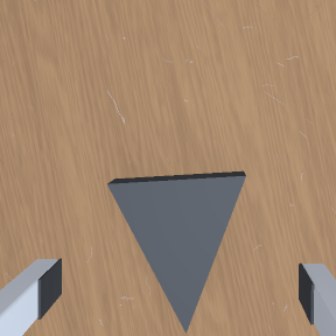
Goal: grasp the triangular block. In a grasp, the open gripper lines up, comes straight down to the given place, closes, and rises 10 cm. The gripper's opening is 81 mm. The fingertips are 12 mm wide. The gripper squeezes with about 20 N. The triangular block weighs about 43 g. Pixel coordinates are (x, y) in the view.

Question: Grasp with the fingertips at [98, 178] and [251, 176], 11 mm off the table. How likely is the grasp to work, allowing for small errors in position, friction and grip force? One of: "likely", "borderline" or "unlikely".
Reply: borderline
